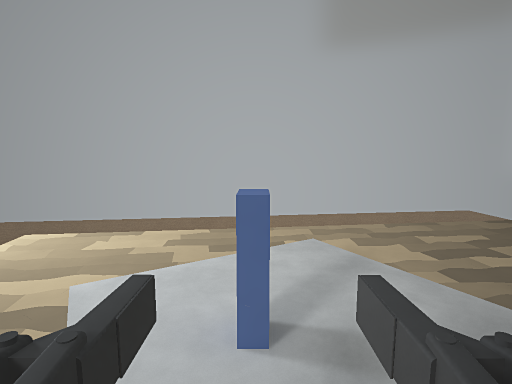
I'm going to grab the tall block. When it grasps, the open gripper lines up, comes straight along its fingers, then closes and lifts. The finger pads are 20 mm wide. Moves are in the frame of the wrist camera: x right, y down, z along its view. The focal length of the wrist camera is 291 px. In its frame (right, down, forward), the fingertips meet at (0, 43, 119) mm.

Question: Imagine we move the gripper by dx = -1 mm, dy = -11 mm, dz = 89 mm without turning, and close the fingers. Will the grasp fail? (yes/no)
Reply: yes
